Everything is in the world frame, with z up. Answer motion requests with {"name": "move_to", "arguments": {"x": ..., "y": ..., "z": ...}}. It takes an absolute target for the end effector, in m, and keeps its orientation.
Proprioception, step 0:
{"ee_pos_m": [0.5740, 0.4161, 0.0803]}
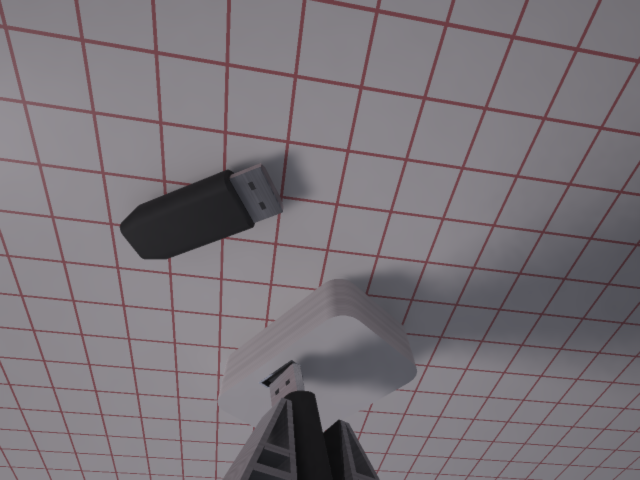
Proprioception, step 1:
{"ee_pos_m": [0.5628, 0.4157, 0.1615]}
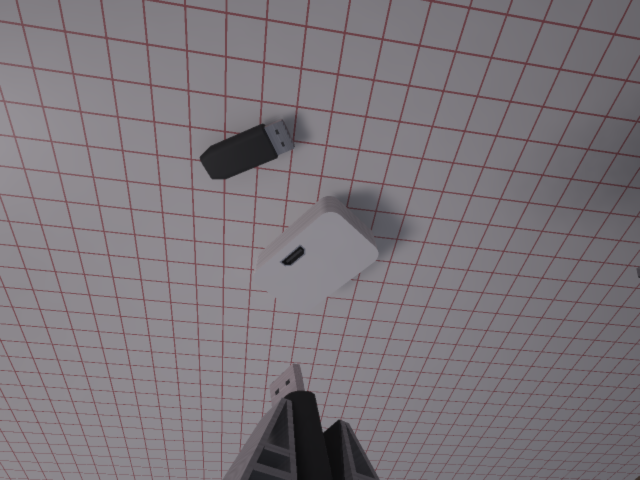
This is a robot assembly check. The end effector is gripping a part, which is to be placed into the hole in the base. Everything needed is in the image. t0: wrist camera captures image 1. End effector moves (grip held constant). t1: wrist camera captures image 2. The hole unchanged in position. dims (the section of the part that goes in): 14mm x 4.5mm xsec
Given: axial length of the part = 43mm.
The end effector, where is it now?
[0.5628, 0.4157, 0.1615]
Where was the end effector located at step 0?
[0.5740, 0.4161, 0.0803]
